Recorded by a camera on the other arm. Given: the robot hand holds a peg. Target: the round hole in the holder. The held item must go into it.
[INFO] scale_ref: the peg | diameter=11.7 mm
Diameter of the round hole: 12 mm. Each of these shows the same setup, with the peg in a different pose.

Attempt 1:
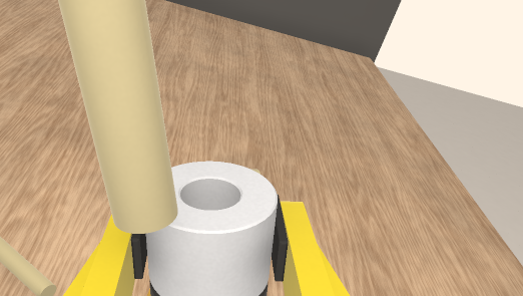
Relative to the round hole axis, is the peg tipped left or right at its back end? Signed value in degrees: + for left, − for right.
6

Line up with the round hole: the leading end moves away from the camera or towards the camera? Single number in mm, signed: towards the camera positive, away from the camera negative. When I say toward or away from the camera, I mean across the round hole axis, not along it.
-8.5

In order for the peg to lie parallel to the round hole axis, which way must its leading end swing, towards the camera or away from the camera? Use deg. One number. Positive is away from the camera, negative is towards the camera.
1

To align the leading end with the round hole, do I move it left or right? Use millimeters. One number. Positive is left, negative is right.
-12.3

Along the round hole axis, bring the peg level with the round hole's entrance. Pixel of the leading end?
[146, 218]

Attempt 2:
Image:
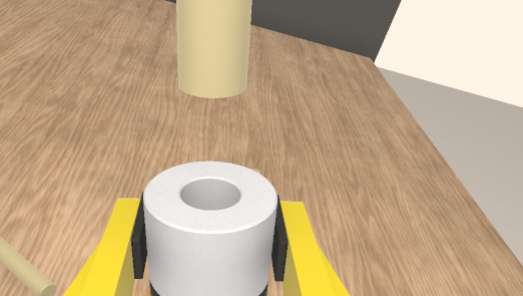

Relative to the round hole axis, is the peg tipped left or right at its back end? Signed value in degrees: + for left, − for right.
0

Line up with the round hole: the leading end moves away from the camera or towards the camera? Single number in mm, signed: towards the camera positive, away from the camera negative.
0.0

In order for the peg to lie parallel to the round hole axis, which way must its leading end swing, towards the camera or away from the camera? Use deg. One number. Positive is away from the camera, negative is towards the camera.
0

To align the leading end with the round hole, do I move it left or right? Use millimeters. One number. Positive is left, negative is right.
0.0

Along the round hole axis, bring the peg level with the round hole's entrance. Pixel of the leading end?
[210, 192]
